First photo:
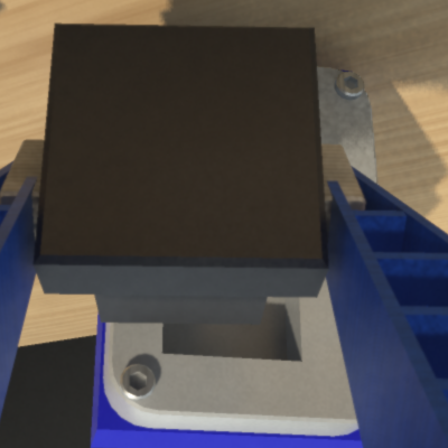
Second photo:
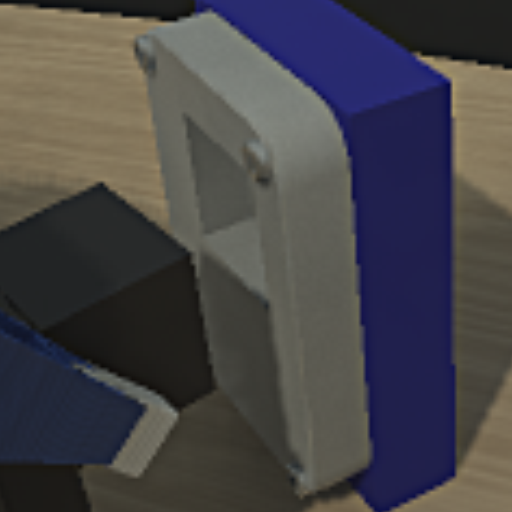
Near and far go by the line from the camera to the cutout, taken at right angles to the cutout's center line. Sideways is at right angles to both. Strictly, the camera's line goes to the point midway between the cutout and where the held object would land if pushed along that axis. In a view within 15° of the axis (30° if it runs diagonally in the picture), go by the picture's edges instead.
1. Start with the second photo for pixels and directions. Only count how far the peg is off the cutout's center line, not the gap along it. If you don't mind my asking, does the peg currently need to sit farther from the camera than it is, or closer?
farther
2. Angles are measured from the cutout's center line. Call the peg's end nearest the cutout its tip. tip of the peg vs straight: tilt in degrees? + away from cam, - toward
+7°
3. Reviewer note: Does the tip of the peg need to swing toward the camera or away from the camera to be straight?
The tip needs to swing 7° toward the camera.
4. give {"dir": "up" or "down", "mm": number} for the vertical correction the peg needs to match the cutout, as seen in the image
{"dir": "up", "mm": 7.7}
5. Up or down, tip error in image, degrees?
Up 5°
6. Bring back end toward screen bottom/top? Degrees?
Toward screen top, 5°
